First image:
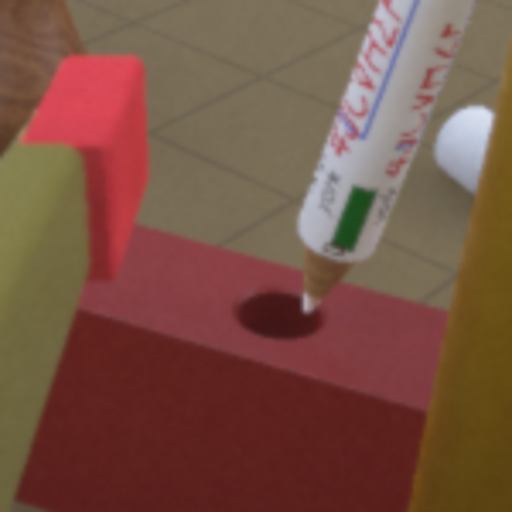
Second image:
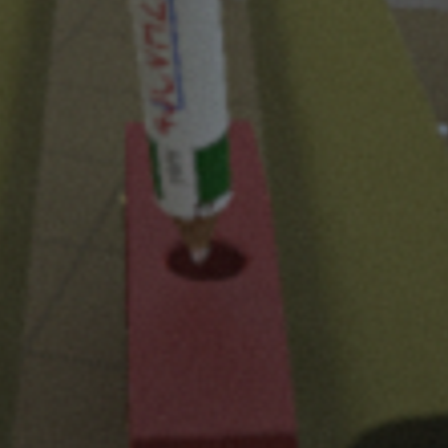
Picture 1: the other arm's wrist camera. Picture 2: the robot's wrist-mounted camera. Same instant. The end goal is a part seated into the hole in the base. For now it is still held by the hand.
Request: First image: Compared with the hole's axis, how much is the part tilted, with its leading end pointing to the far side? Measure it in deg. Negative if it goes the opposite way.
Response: +10

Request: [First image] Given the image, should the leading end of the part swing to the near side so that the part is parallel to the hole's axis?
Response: yes

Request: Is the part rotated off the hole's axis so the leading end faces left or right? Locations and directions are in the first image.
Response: left

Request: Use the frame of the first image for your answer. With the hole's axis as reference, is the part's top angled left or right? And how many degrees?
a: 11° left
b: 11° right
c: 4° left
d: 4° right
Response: b

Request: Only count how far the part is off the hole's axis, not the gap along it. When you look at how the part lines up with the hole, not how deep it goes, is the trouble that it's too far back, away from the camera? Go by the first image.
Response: No
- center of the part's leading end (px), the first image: (307, 309)
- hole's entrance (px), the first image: (280, 311)
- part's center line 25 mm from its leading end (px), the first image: (352, 193)
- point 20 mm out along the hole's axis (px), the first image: (291, 203)
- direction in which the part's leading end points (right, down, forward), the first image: [-0.30, 0.78, 0.55]
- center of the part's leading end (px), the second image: (200, 259)
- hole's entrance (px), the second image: (206, 257)
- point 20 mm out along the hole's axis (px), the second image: (208, 158)
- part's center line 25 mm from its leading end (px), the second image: (189, 153)
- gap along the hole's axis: 0.3 cm
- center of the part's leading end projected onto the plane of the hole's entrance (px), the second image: (199, 272)
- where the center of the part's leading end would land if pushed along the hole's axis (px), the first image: (305, 324)
